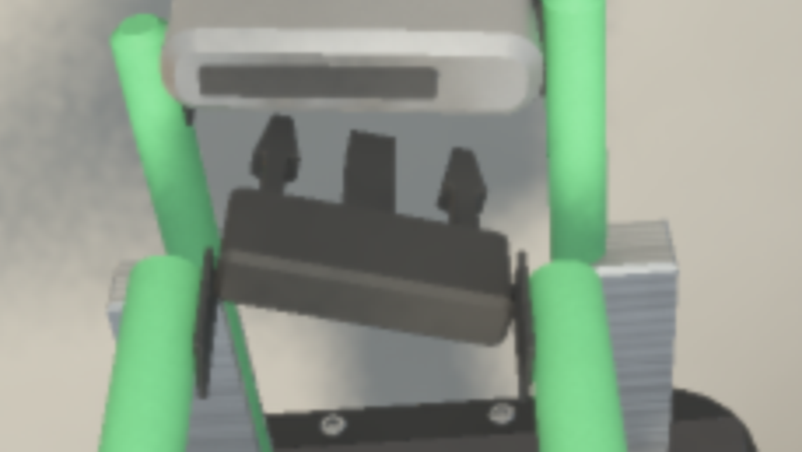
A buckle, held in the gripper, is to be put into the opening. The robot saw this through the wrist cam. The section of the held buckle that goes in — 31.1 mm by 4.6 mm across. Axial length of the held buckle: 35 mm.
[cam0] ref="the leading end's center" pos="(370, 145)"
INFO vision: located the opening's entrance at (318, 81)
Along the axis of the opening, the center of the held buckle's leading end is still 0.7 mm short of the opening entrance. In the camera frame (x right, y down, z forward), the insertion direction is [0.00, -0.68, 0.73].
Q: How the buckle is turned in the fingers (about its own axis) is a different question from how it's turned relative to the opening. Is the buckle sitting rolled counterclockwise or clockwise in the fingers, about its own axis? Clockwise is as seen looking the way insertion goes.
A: clockwise
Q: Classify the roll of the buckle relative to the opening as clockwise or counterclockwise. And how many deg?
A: clockwise, 11°
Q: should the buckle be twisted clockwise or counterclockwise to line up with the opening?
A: counterclockwise
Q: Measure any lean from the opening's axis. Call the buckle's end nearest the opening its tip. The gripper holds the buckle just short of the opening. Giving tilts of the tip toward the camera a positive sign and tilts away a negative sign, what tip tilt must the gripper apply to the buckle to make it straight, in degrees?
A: +5°
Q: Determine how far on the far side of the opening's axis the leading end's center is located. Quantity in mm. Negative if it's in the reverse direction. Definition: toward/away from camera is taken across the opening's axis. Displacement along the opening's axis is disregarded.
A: 9.6
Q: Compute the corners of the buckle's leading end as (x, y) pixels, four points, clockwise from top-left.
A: (271, 113), (475, 150), (467, 178), (265, 142)
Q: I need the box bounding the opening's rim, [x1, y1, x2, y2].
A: [197, 64, 439, 100]
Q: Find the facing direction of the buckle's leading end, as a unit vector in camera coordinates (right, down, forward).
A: [0.01, -0.61, 0.79]
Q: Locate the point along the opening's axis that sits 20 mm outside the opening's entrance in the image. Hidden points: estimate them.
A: (311, 174)
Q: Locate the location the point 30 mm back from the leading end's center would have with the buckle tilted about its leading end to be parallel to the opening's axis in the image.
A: (368, 296)
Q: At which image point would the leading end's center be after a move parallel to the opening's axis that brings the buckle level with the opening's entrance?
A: (370, 142)
